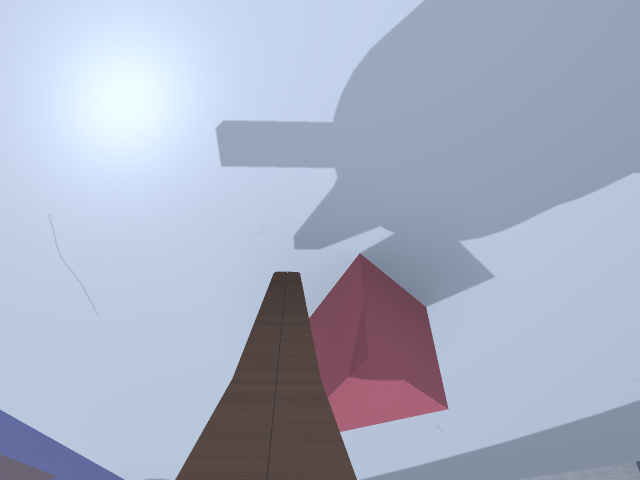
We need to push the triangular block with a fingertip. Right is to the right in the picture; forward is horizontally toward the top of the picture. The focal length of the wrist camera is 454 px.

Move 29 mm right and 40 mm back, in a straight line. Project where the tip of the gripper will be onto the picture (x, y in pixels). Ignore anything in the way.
(368, 349)

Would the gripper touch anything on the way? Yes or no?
Yes
